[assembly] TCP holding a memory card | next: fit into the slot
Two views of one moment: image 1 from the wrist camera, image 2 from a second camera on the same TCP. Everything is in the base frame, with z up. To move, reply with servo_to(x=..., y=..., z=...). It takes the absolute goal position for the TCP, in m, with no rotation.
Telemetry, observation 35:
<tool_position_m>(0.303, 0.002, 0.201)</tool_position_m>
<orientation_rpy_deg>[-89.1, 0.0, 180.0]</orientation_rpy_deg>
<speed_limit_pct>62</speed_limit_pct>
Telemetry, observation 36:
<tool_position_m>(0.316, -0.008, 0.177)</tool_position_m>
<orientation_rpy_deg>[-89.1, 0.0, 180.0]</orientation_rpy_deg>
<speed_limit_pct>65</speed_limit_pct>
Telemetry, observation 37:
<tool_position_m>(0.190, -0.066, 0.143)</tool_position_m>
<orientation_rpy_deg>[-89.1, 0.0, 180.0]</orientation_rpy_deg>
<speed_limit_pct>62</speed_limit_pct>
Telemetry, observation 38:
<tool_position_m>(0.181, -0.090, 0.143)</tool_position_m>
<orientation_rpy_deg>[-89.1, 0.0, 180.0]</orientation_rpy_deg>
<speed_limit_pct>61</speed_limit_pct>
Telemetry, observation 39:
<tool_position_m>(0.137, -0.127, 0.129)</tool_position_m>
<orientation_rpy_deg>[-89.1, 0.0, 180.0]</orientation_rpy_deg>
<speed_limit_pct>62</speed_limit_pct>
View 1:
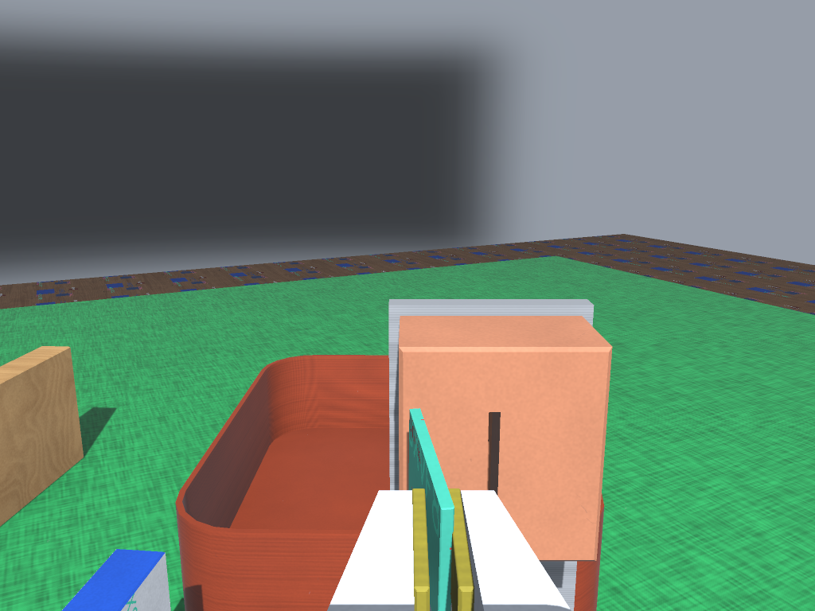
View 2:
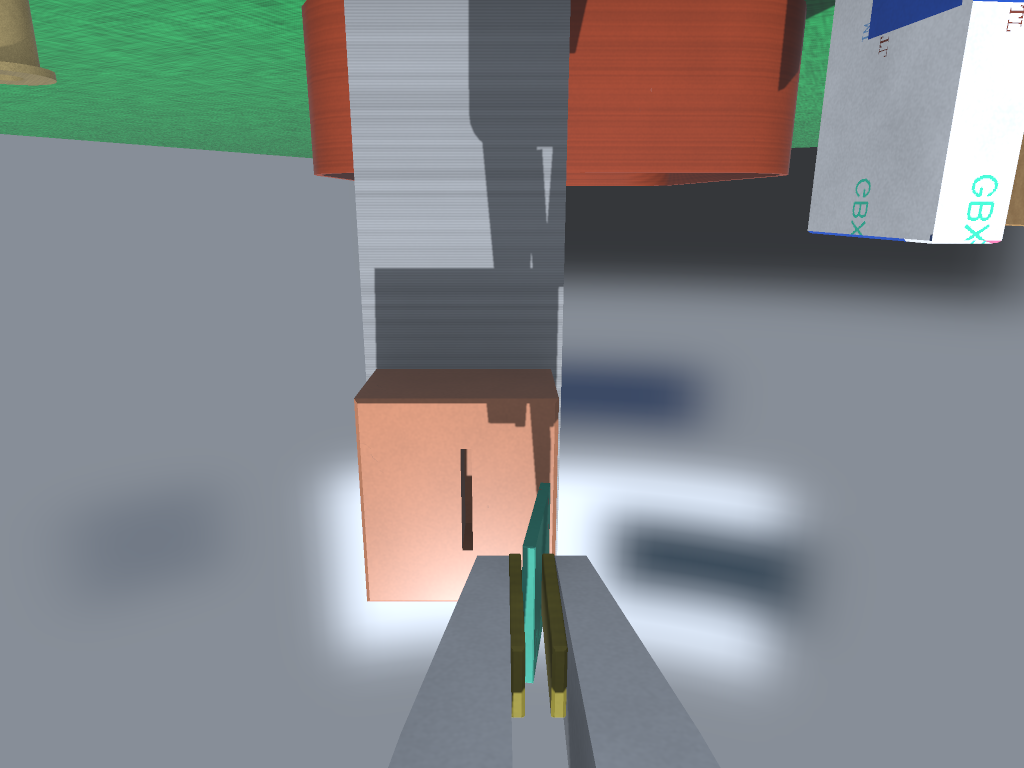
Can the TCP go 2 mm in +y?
servo_to(x=0.137, y=-0.125, z=0.129)
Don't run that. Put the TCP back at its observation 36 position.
servo_to(x=0.316, y=-0.008, z=0.177)
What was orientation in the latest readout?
[-89.1, 0.0, 180.0]
